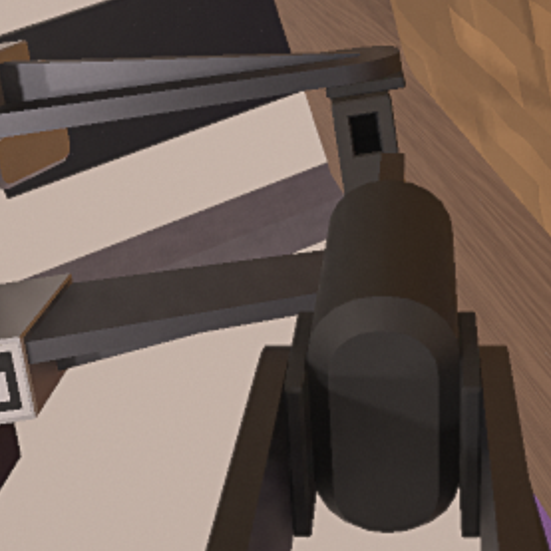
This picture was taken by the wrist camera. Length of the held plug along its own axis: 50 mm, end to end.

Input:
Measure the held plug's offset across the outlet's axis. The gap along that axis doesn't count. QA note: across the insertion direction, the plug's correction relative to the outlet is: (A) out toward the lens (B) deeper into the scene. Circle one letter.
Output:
A
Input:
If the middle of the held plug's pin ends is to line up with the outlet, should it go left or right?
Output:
Left
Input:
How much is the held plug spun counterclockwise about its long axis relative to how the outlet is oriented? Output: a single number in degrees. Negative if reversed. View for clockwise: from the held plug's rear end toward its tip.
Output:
-7
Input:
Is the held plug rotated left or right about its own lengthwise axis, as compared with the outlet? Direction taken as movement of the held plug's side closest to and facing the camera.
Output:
Right
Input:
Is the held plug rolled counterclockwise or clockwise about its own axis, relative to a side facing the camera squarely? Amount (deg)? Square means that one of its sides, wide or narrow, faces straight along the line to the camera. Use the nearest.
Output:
3° counterclockwise
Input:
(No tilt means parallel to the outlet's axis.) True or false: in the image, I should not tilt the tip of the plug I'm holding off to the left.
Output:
False
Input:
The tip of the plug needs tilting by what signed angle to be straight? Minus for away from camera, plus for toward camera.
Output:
-12°
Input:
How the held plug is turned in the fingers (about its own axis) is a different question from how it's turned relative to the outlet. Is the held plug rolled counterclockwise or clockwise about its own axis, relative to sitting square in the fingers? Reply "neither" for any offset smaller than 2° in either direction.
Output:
neither
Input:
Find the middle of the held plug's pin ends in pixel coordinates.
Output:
(394, 225)
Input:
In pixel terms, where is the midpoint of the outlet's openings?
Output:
(374, 189)
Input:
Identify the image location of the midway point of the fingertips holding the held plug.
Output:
(388, 381)
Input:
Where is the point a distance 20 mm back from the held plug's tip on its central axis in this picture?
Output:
(391, 294)
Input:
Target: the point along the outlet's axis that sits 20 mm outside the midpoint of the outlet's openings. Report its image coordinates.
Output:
(380, 222)
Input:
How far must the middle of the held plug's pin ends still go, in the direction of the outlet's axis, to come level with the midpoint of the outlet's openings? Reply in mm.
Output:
19 mm
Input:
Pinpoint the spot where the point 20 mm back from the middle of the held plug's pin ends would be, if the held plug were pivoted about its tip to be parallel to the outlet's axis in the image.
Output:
(404, 266)
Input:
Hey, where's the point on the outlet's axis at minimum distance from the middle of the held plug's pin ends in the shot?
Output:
(380, 219)
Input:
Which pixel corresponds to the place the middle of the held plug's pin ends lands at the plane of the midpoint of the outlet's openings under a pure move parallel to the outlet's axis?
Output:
(386, 195)
